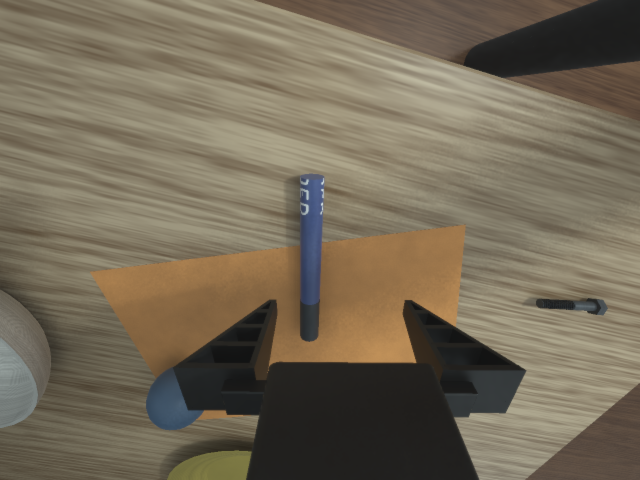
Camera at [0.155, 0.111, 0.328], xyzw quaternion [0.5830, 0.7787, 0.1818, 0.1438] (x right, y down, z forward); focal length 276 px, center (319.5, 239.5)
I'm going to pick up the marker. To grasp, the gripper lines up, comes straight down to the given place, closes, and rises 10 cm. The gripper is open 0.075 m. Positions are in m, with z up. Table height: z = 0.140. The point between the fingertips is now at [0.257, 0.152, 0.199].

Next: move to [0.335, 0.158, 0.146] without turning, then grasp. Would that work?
Yes.

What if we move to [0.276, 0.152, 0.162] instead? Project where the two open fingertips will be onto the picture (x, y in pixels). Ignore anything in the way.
[279, 292] and [380, 292]
